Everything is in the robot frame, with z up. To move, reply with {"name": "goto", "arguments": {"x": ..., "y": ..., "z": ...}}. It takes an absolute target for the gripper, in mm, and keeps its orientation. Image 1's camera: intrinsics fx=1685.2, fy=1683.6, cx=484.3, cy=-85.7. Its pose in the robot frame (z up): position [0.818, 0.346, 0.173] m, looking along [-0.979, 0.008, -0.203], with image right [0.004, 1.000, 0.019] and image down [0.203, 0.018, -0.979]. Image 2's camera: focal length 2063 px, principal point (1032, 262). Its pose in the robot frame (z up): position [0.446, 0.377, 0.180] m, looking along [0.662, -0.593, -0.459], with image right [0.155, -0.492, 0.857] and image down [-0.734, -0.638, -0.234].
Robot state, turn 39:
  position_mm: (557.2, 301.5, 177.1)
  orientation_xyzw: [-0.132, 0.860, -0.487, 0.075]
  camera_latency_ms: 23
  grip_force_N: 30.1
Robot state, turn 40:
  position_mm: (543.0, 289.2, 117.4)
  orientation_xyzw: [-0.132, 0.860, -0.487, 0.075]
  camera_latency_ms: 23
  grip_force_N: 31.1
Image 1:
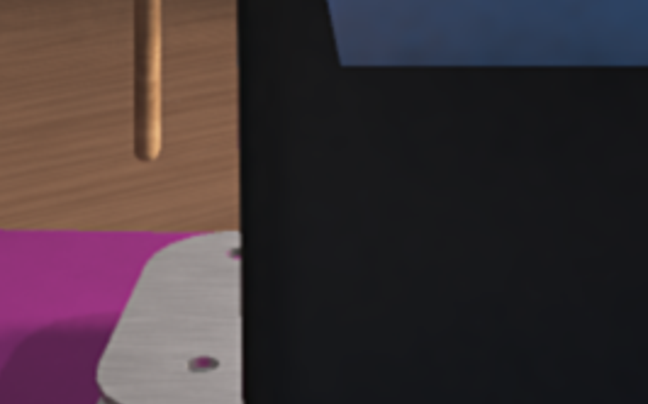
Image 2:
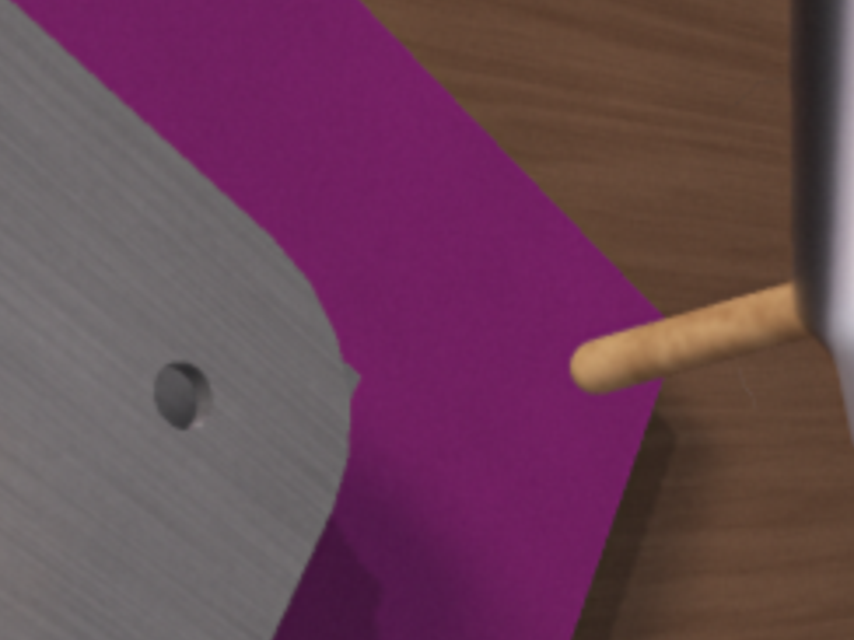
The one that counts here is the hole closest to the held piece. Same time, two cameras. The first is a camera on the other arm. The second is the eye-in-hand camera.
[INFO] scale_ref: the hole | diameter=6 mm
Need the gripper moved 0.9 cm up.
{"name": "goto", "arguments": {"x": 543.0, "y": 289.2, "z": 126.4}}
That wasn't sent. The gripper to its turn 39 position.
{"name": "goto", "arguments": {"x": 557.2, "y": 301.5, "z": 177.1}}
